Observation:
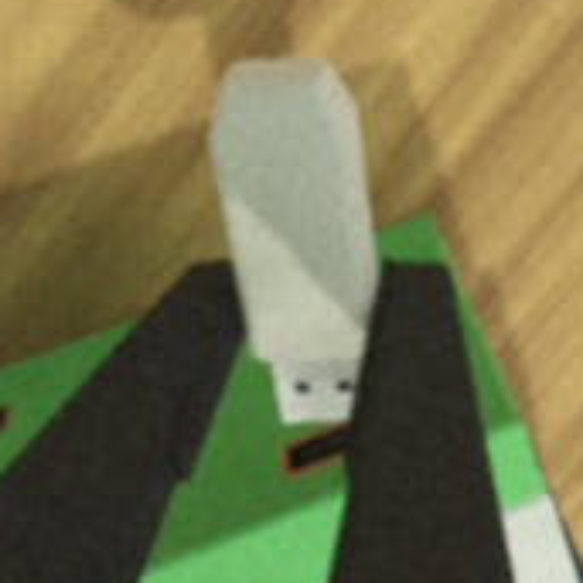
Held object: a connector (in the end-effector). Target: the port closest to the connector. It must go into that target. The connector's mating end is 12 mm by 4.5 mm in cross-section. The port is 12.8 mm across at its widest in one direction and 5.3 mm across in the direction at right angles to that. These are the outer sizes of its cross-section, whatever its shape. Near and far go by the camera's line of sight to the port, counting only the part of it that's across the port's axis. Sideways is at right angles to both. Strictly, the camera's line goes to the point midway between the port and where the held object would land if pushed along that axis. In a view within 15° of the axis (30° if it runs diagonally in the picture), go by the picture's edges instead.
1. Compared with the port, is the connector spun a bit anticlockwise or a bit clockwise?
clockwise
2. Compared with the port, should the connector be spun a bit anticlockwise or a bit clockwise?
anticlockwise
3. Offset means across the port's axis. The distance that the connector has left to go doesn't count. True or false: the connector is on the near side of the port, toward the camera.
True
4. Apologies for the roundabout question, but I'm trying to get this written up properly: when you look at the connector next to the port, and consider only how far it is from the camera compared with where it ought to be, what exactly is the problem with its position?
It's too close to the camera
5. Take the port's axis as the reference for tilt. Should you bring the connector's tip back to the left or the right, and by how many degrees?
The right, 11°
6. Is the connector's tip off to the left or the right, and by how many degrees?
The left, 11°
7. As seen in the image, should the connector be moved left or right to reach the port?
Left
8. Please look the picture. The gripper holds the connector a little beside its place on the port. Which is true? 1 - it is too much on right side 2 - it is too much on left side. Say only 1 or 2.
1
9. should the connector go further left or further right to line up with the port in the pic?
further left
